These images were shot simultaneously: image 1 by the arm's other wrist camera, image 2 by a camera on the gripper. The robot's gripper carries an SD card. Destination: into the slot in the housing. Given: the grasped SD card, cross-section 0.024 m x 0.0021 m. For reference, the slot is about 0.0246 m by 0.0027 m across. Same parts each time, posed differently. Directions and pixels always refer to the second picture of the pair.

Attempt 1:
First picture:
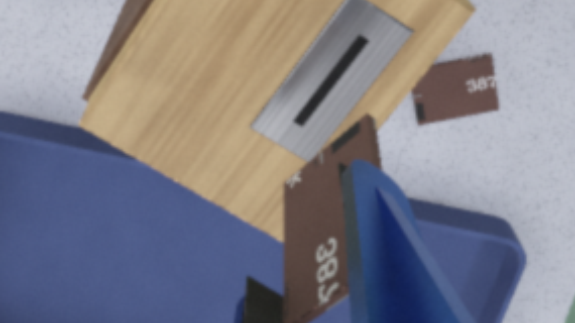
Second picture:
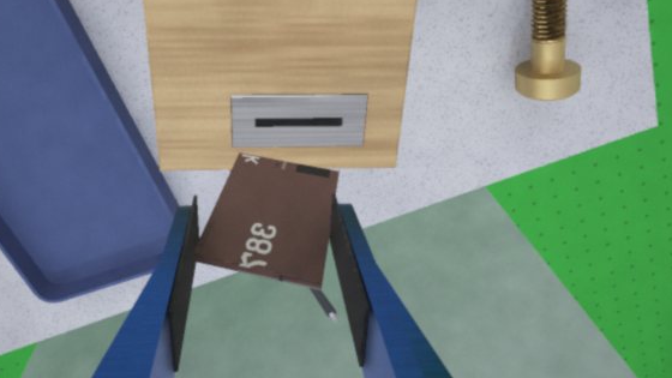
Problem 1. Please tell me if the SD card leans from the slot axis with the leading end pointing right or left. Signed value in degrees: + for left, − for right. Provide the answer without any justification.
-15
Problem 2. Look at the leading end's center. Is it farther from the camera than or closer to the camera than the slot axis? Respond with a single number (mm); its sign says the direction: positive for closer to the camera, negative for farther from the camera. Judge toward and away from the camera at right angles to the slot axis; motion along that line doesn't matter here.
0.7
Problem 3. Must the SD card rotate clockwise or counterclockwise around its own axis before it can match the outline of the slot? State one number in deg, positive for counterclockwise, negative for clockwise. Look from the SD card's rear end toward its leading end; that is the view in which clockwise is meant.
4
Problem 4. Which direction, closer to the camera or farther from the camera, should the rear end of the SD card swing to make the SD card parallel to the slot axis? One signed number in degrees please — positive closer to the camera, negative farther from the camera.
5
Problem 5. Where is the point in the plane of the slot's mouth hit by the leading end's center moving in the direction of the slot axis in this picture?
(282, 122)

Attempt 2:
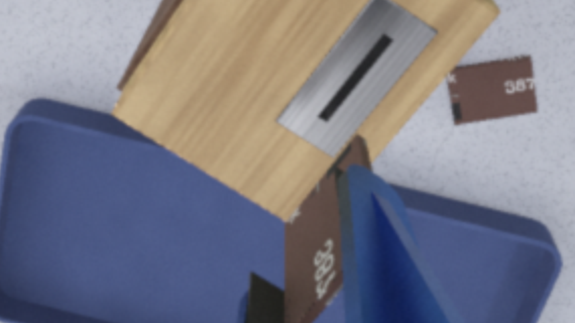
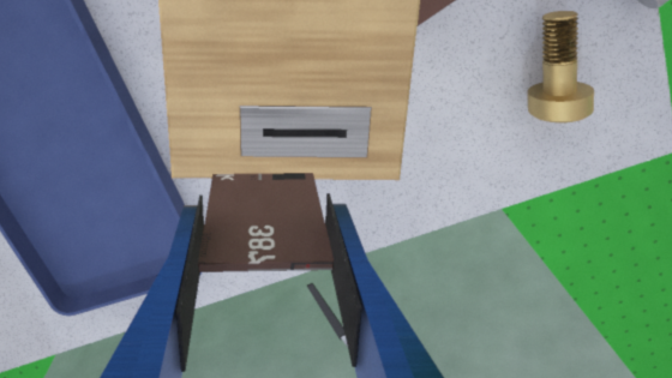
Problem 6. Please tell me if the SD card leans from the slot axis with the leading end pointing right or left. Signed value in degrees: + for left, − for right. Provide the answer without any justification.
3
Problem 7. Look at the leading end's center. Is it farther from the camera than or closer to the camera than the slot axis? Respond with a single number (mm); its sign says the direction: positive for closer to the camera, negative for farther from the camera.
1.1
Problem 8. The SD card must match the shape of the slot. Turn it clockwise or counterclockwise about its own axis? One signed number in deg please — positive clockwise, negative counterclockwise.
0
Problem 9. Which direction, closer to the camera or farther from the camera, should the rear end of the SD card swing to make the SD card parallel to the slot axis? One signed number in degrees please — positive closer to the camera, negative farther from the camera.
1
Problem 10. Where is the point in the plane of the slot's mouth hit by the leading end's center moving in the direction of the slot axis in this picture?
(265, 131)

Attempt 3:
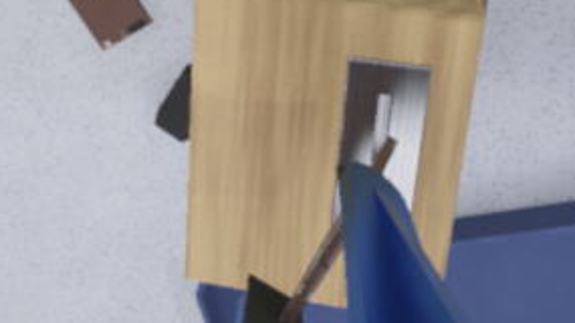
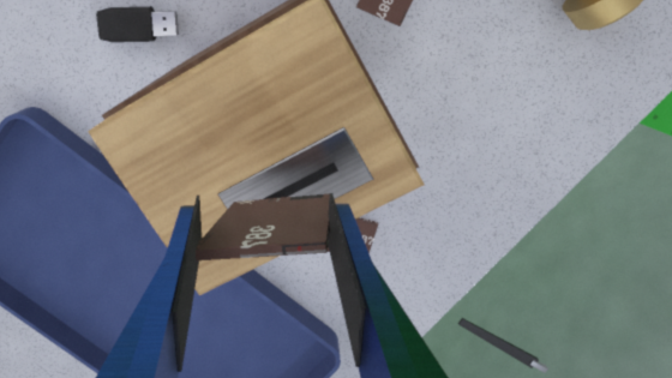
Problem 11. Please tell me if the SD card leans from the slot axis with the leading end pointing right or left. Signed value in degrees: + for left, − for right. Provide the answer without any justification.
-7
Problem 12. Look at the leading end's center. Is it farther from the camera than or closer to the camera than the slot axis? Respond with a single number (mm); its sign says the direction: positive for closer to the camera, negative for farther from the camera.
0.9
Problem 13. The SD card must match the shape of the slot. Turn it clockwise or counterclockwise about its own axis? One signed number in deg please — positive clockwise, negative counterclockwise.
-22
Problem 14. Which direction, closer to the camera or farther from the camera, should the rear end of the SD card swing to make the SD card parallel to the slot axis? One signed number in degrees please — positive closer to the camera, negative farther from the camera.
-9
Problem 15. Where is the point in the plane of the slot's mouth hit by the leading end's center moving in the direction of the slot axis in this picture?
(284, 184)
